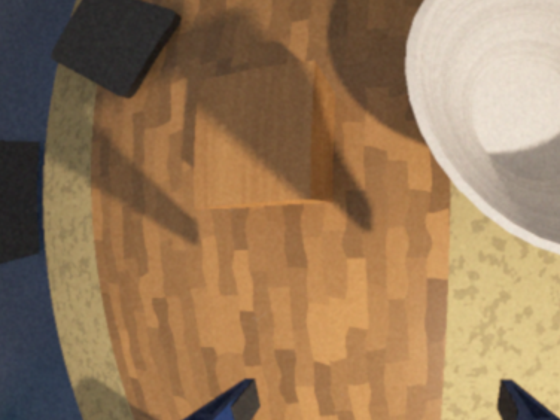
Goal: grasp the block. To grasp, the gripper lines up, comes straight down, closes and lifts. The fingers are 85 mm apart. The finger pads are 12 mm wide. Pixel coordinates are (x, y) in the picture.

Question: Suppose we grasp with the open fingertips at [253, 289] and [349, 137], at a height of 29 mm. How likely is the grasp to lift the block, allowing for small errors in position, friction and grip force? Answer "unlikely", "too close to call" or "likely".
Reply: unlikely
